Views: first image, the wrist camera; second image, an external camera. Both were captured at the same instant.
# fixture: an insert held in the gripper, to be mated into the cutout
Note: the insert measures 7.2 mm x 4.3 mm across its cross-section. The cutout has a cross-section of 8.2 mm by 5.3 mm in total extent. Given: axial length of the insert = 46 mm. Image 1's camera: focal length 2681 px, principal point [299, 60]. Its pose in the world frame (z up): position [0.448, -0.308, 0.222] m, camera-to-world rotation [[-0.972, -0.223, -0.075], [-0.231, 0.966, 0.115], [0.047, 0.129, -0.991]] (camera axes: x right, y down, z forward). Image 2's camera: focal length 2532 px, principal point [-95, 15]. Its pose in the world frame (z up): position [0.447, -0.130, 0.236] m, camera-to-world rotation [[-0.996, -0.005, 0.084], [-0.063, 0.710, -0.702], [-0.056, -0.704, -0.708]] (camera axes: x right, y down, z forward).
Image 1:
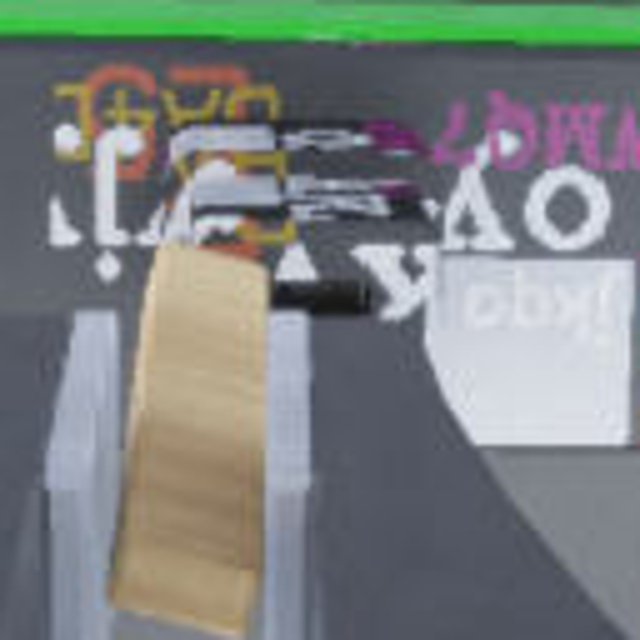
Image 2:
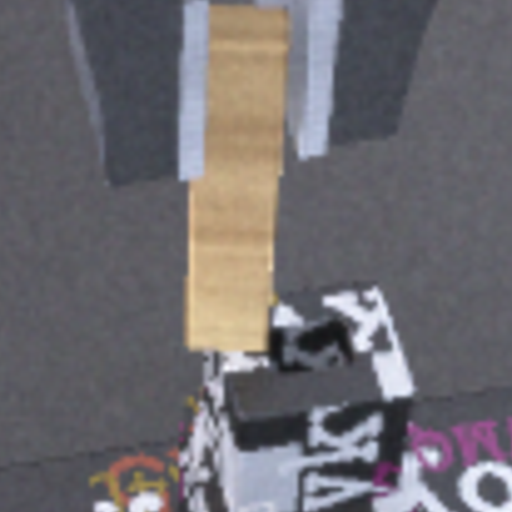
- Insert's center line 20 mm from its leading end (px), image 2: [232, 209]
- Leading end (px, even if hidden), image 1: [207, 280]
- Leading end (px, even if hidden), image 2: [226, 332]
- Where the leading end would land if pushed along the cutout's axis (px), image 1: [207, 279]

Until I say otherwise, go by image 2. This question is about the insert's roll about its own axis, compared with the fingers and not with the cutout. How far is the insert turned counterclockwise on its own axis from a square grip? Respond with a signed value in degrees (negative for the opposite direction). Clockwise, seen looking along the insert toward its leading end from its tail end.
-15
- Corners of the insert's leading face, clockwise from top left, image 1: [167, 244], [260, 269], [246, 316], [153, 291]

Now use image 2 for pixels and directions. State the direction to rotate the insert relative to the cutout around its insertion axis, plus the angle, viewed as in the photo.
counterclockwise, 15°

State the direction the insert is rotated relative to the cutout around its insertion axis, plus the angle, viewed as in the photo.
clockwise, 15°
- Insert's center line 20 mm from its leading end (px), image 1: [198, 393]
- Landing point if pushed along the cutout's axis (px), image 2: [225, 334]

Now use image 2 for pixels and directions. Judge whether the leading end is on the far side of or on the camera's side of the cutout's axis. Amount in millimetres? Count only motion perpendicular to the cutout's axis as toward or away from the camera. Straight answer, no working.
0.4 mm to the far side
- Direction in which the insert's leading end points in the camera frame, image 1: [-0.01, -0.25, 0.97]
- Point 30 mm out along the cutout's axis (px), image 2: [329, 119]
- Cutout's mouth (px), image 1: [313, 320]

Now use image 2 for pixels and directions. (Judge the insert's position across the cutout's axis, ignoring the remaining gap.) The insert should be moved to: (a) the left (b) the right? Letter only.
b
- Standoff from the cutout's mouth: 0.4 mm
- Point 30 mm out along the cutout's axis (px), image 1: [342, 444]

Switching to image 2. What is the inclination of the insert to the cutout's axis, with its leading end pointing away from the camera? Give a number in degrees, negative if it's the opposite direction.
7
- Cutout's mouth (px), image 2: [308, 346]

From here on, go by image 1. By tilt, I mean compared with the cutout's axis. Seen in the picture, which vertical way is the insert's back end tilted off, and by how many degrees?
Down, 7°

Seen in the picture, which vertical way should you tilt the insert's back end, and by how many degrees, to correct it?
Up, 7°
